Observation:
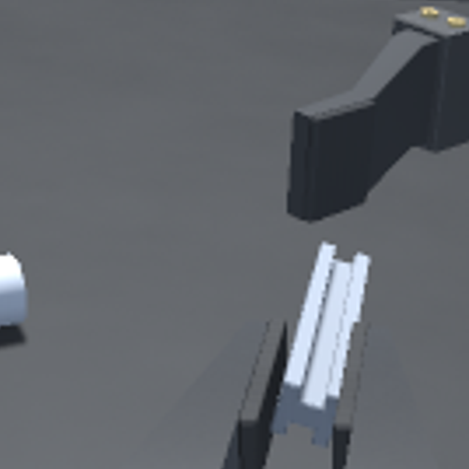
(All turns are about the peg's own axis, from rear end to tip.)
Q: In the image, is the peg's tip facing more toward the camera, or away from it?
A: away
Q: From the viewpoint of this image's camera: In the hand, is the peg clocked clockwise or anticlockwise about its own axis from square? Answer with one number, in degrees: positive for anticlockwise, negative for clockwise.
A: -15.3
